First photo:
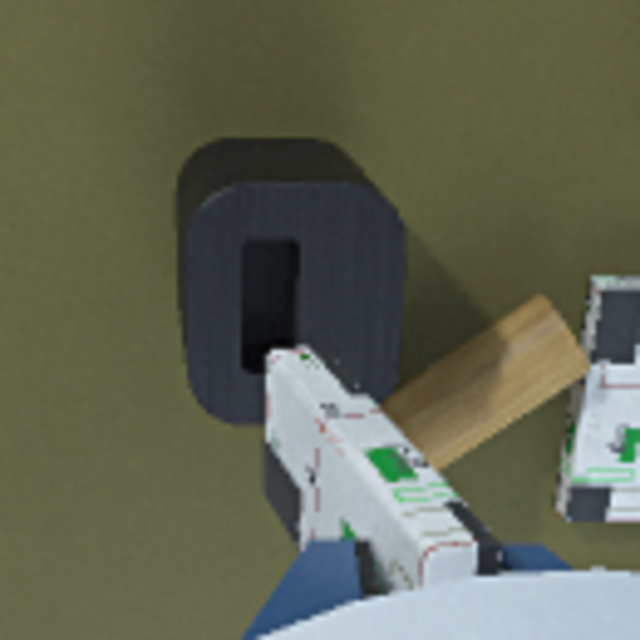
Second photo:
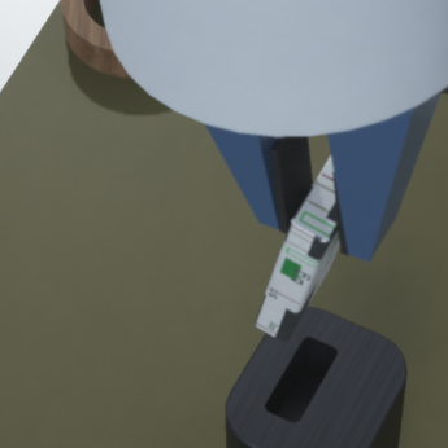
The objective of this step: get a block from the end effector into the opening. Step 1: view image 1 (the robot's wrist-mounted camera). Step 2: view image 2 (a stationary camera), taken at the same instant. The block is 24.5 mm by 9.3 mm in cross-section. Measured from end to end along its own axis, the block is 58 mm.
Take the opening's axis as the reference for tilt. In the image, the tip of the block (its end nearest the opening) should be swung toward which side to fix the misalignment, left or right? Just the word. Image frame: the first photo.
right

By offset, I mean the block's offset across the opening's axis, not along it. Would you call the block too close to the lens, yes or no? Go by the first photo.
No

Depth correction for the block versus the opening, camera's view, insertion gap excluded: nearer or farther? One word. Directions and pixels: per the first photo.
nearer

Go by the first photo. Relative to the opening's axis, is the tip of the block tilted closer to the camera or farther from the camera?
closer
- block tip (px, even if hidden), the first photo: (293, 422)
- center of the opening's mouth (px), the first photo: (269, 307)
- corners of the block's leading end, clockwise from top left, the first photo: (269, 352), (324, 347), (315, 488), (264, 494)
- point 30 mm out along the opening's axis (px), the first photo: (289, 361)
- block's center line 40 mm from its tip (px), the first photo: (394, 558)
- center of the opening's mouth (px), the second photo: (301, 379)
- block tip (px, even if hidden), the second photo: (292, 295)
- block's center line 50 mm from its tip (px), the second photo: (327, 206)
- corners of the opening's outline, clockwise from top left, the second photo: (305, 334), (340, 350), (297, 425), (262, 409)
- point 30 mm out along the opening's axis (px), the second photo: (303, 320)
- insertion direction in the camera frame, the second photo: [0.00, 0.62, 0.78]
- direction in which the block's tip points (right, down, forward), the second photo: [-0.15, 0.50, 0.85]
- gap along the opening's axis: 46.5 mm
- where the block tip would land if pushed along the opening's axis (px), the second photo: (290, 388)
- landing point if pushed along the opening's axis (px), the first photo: (262, 327)
